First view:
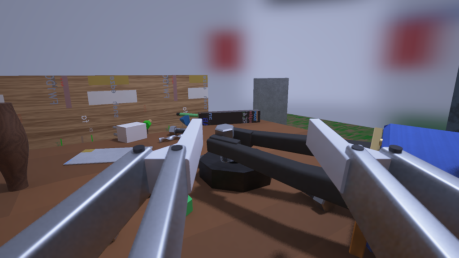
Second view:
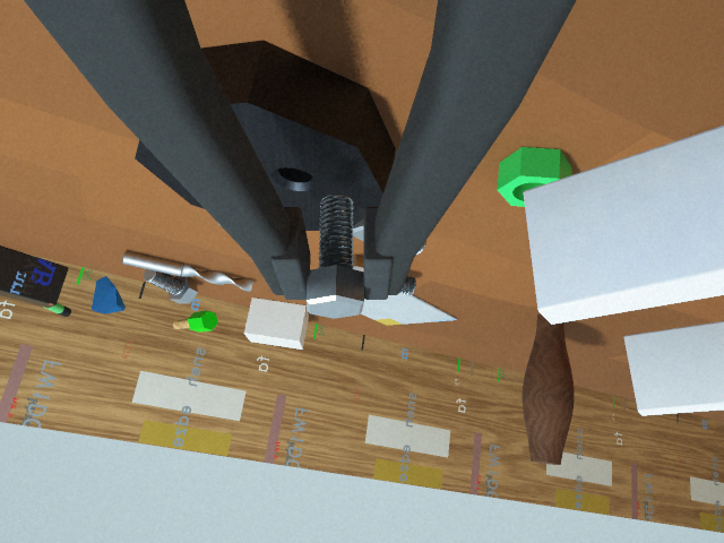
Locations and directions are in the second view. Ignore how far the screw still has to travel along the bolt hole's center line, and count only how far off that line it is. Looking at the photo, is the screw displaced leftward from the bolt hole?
No
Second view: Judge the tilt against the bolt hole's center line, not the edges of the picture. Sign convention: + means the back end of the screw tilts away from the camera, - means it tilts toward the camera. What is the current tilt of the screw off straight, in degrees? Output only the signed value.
-5
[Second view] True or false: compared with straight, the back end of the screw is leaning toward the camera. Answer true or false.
true
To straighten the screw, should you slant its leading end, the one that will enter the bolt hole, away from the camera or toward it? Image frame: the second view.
toward
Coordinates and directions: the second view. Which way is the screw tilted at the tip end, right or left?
Left
